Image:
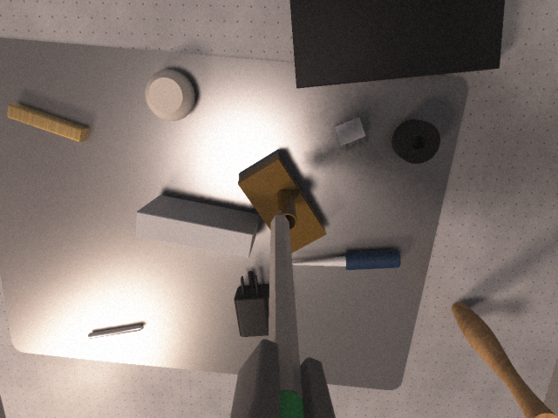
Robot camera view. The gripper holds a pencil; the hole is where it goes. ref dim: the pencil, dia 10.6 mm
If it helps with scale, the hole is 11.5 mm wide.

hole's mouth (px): [287, 222]
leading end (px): [279, 211]
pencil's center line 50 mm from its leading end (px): [280, 252]
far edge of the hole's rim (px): [288, 229]
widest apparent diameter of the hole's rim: 16 px
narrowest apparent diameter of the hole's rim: 15 px
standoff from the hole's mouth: 22.5 mm
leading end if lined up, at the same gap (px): [289, 237]
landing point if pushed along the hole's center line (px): [278, 197]
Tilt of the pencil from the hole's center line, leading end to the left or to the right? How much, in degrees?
right, 1 deg
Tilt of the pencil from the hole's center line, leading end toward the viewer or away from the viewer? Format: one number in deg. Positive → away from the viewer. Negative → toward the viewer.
0
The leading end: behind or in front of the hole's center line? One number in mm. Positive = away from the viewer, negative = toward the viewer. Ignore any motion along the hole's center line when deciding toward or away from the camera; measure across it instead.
-19.6
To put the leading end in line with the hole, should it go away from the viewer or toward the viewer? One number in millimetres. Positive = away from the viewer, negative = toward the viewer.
19.6
